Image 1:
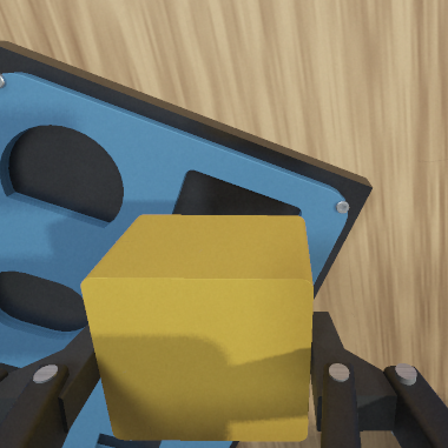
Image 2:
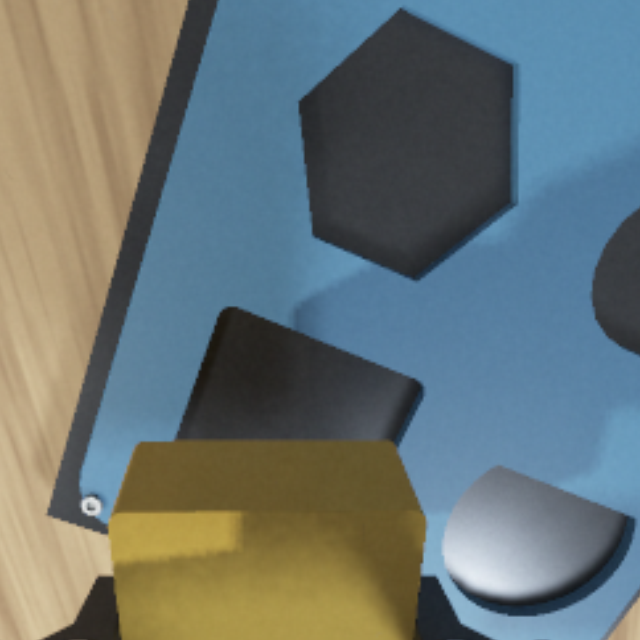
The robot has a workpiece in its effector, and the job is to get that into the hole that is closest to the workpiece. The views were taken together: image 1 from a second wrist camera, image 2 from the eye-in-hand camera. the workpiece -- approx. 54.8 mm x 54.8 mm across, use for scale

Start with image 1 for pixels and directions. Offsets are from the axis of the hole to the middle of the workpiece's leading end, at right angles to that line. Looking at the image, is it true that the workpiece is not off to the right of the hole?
No
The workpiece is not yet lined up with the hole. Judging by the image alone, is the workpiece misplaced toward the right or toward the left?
Toward the right
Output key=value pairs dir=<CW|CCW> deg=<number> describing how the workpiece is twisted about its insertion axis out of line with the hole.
dir=CCW deg=22
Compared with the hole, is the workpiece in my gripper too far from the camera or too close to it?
It's too close to the camera.
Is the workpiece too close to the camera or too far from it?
Too close
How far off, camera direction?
10.1 mm too close to the camera.
